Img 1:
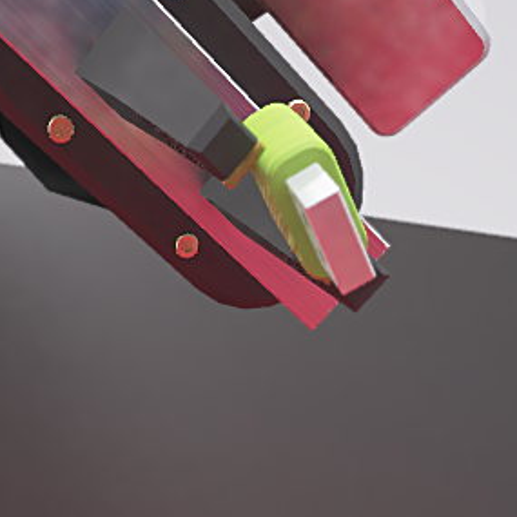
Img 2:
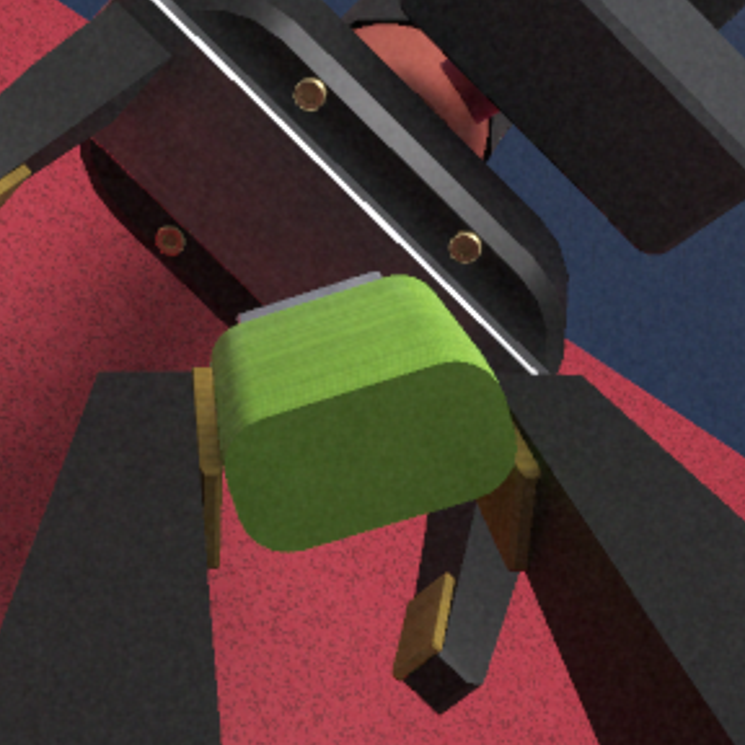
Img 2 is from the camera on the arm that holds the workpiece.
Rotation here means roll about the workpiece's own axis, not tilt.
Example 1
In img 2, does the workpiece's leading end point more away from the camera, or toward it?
away
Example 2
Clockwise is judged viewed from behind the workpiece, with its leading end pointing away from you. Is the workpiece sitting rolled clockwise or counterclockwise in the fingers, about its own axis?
counterclockwise
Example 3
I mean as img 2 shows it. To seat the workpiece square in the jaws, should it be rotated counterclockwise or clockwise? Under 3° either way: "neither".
clockwise
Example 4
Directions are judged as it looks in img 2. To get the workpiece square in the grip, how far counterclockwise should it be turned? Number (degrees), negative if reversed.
-19
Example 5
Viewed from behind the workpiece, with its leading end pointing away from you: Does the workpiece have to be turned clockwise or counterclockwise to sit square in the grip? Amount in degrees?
19° clockwise
